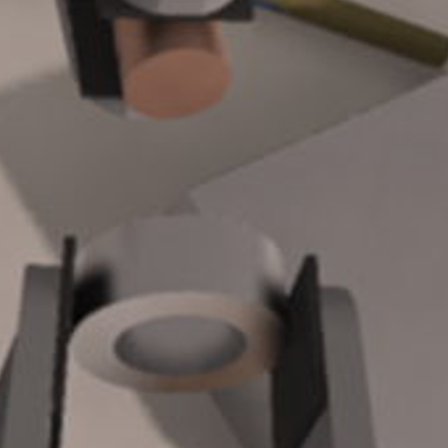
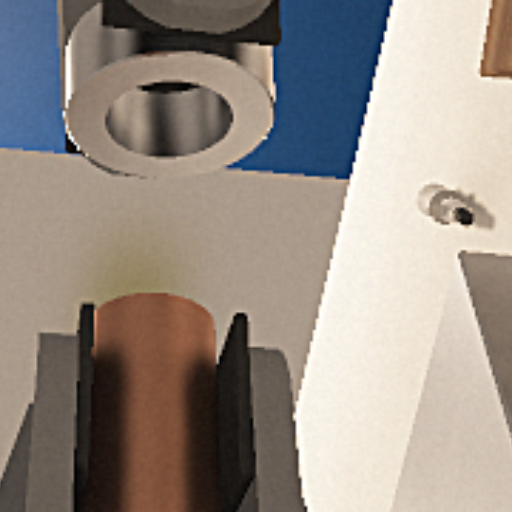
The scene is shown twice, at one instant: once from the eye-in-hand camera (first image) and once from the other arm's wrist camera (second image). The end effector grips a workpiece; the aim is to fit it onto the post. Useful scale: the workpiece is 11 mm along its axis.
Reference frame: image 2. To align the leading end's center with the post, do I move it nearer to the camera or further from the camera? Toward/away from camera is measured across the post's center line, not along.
Further
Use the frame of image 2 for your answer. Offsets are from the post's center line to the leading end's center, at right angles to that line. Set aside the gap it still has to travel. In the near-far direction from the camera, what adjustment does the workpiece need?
Move it farther from the camera.
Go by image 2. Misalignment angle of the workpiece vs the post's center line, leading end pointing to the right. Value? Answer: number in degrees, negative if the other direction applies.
0.5
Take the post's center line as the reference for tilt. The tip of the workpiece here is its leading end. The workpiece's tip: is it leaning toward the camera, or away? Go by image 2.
away
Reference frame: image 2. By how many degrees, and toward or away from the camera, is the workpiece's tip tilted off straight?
7.3 degrees, away from the camera.
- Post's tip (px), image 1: (177, 85)
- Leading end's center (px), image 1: (177, 273)
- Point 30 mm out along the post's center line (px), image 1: (212, 267)
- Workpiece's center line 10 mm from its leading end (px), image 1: (179, 341)
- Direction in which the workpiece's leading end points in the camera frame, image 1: [0.00, -0.87, 0.50]
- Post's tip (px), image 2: (151, 328)
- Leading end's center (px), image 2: (168, 121)
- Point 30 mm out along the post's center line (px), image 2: (152, 141)
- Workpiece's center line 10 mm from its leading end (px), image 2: (168, 59)
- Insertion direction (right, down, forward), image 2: [-0.05, 0.87, -0.50]
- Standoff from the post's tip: 29.8 mm
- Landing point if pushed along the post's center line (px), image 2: (169, 309)
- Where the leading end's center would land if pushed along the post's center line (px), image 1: (145, 92)
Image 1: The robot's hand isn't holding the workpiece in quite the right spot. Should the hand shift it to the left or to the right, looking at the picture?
It should shift it to the right.
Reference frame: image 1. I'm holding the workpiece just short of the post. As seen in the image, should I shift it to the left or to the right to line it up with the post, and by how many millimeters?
To the right, 4.6 mm
